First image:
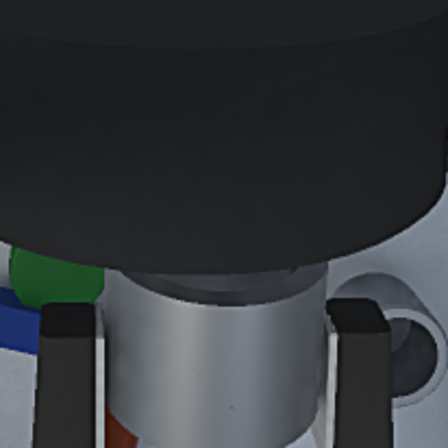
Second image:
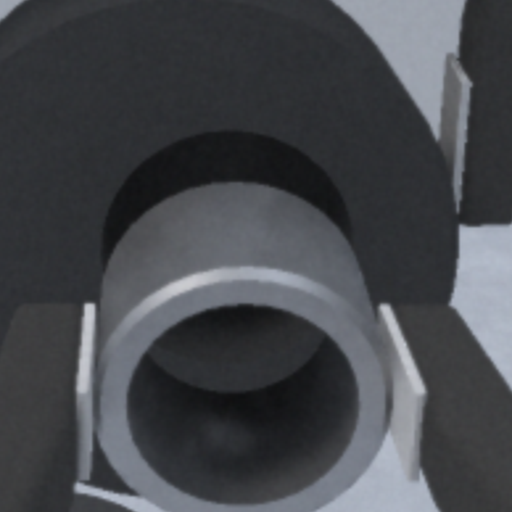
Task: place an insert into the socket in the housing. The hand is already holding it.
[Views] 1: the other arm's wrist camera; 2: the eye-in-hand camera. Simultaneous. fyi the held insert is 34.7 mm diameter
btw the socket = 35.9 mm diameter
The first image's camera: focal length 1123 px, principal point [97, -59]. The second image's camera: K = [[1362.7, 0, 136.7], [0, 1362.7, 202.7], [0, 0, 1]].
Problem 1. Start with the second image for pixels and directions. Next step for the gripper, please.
Move the insert 1.3 mm closer to the camera. Then guide it straight in.
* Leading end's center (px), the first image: [216, 245]
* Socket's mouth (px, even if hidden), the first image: [220, 158]
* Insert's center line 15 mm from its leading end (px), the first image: [212, 331]
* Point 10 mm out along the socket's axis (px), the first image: [219, 219]
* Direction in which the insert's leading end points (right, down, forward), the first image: [0.02, -0.97, -0.23]
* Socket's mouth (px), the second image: [226, 250]
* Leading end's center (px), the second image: [231, 304]
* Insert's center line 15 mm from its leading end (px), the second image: [237, 360]
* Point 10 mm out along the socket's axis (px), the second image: [231, 279]
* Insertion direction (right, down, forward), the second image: [0.00, -0.35, 0.94]
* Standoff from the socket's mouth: 15.1 mm
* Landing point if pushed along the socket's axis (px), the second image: [225, 259]
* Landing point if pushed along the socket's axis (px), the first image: [218, 154]
